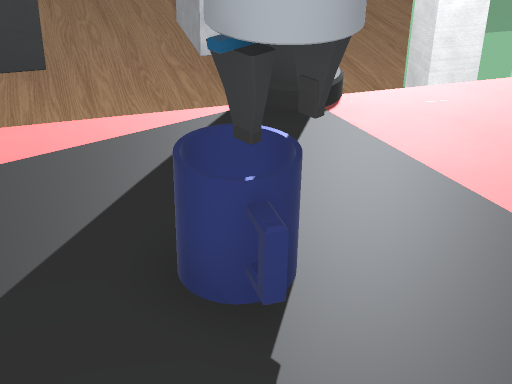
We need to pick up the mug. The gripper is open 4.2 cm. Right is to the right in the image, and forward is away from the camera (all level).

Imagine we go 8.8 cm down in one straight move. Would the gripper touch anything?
Yes
